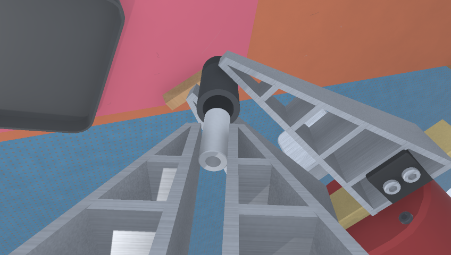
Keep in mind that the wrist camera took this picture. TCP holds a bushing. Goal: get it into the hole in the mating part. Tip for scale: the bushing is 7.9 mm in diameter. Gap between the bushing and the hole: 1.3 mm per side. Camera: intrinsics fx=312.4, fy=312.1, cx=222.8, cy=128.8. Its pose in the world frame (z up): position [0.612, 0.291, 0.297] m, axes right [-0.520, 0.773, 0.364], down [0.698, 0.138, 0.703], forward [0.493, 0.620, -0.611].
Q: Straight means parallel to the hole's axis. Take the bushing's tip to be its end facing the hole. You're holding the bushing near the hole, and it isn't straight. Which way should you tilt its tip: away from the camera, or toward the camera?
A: away
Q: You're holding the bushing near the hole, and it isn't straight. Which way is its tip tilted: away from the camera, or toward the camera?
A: toward
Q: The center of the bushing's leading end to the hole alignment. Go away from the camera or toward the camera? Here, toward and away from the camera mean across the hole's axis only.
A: away
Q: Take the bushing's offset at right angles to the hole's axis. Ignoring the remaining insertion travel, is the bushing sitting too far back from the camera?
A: No.
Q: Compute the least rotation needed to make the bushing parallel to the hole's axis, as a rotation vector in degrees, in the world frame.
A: [2, -8, -4]
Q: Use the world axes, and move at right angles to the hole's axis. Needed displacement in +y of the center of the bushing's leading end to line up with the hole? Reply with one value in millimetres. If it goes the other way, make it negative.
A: 1
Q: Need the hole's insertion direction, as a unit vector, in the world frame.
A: [0.05, 0.45, -0.89]
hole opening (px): (218, 109)
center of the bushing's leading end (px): (217, 118)
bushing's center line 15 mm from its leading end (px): (214, 152)
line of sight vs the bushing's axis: 38.3°
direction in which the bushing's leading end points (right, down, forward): [0.05, -0.64, 0.76]
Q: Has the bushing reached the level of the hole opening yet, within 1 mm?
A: no
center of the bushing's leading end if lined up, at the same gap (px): (217, 123)
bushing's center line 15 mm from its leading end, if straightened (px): (216, 145)
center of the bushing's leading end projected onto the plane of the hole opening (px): (217, 104)
